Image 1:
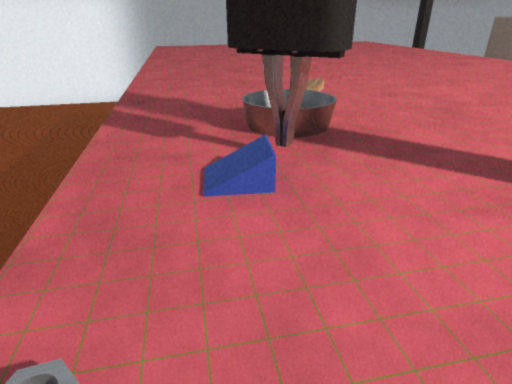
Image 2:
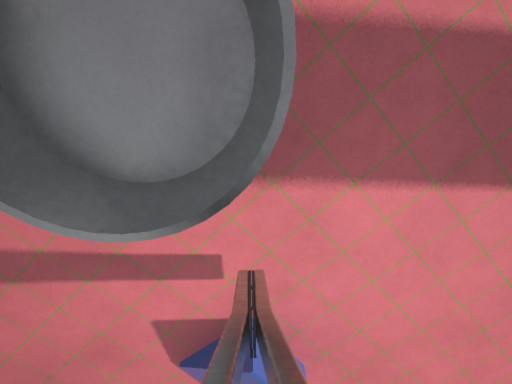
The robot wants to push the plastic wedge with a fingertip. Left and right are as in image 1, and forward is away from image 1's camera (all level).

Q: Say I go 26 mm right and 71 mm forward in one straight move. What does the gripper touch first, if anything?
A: The pan
